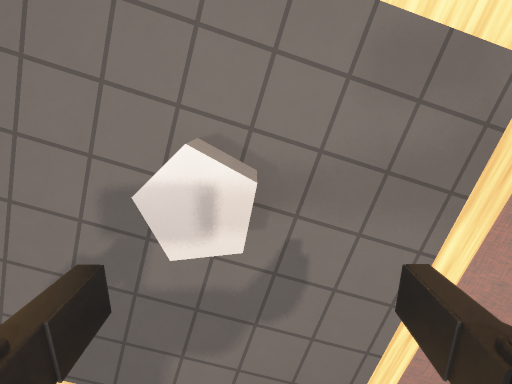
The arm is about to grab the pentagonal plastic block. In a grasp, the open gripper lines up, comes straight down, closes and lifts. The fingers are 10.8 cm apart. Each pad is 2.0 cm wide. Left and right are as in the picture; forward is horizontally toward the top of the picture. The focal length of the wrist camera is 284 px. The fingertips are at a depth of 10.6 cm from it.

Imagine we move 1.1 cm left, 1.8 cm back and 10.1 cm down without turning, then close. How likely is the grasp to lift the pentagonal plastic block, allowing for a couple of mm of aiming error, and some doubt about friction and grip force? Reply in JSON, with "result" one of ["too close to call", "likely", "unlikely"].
{"result": "likely"}
